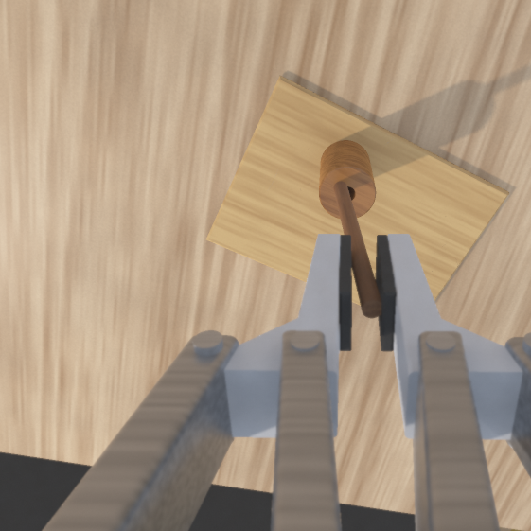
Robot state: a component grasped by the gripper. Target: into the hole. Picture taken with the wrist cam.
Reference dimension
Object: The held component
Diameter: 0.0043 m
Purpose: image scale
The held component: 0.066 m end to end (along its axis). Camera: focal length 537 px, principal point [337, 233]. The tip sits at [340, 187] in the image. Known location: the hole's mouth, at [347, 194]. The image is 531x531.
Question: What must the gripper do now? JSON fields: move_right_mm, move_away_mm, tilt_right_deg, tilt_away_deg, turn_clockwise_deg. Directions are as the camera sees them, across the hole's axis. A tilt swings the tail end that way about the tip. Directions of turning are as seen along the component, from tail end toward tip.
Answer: {"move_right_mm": 2.1, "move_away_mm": 2.4, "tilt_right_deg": -5, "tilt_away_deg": 0, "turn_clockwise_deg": 0}
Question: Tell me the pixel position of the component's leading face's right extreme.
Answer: [347, 187]
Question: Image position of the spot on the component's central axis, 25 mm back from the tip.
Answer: [349, 221]
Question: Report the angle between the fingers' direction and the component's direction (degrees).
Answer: 6
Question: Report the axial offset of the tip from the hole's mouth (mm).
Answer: 0
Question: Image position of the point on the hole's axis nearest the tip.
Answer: [347, 194]
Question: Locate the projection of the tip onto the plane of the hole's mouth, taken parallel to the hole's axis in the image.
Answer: [340, 187]
